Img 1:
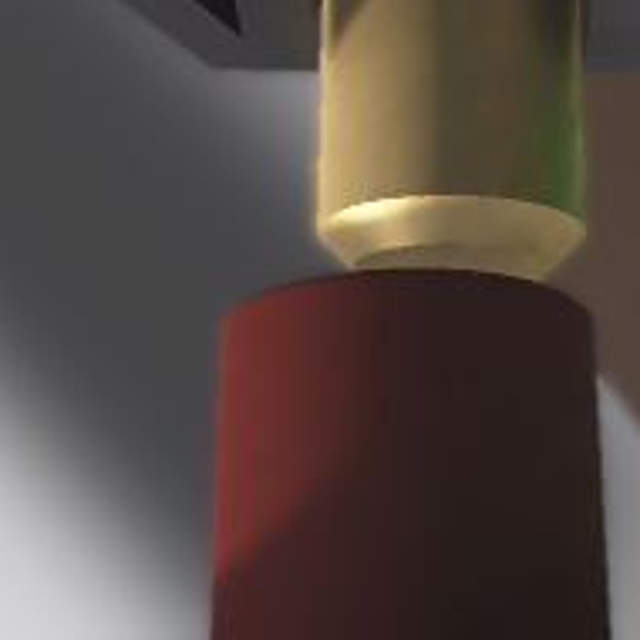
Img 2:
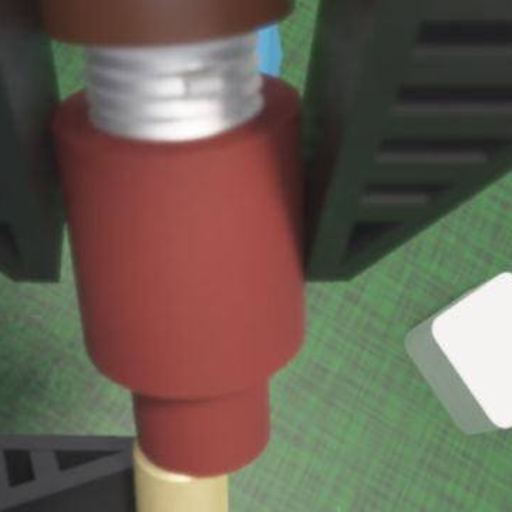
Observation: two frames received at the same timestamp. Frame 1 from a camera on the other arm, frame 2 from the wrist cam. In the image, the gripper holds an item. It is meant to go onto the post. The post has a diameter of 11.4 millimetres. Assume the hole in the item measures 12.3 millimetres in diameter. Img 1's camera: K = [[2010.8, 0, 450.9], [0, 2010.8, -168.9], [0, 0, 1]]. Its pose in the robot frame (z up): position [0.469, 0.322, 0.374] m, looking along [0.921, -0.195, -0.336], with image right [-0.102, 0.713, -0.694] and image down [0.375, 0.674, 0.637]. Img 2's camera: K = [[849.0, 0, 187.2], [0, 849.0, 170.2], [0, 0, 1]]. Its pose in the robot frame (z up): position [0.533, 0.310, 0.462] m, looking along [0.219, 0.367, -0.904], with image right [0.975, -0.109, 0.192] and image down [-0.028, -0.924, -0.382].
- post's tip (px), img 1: (451, 270)
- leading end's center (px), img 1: (408, 323)
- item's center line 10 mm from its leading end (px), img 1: (410, 569)
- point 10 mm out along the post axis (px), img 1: (451, 519)
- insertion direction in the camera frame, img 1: [0.00, -0.89, 0.45]
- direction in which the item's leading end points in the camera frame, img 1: [-0.02, -0.87, 0.50]
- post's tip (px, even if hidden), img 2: (180, 435)
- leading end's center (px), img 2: (203, 430)
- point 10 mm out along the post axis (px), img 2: (178, 368)
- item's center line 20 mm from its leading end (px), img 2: (191, 286)
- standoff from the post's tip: 1.7 mm
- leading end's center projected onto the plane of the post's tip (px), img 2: (204, 441)
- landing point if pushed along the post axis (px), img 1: (408, 284)
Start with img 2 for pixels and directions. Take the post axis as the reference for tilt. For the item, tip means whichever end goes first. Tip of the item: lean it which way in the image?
Left
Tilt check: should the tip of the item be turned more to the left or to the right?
left
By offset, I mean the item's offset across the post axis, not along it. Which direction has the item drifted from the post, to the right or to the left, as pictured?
It has drifted to the right.
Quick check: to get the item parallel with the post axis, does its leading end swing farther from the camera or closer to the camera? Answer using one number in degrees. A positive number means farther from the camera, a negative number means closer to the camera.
0
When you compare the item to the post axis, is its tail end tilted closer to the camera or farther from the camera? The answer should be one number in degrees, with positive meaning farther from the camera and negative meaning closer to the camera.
0
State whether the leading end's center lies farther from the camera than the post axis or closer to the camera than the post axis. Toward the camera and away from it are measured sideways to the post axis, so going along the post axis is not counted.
closer
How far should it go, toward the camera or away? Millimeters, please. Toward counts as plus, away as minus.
-1.0 mm
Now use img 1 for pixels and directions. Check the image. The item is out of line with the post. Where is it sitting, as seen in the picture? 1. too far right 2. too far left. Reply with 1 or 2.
2
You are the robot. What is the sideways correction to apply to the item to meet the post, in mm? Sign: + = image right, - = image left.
+1.8 mm
